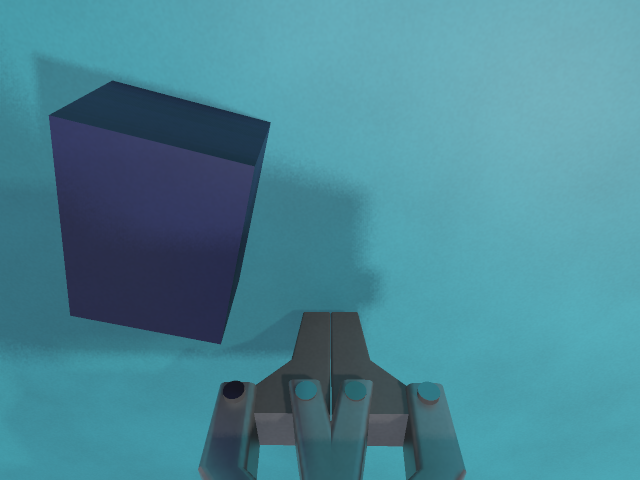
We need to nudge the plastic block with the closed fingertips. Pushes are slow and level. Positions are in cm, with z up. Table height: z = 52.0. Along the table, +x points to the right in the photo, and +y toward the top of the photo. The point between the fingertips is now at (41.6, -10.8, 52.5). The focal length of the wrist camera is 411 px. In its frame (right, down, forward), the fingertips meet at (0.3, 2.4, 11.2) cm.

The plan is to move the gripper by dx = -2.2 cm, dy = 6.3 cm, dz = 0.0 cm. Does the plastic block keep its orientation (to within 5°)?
No

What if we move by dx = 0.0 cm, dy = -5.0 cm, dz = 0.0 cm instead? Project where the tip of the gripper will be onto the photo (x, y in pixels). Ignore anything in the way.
(328, 431)
